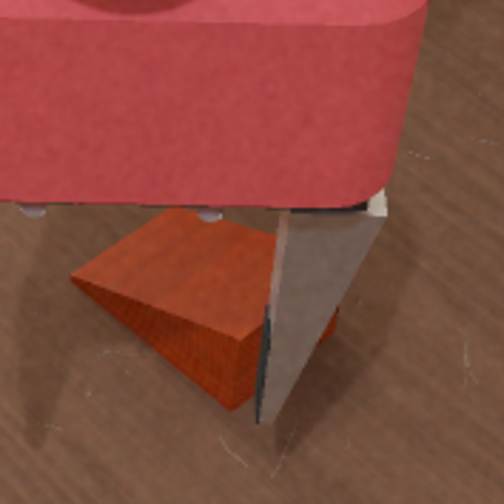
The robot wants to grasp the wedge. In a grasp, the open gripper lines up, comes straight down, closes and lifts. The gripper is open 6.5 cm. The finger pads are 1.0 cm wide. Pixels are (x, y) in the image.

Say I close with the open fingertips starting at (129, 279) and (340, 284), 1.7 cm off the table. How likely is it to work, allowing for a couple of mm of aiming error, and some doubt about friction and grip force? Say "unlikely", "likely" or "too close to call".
unlikely
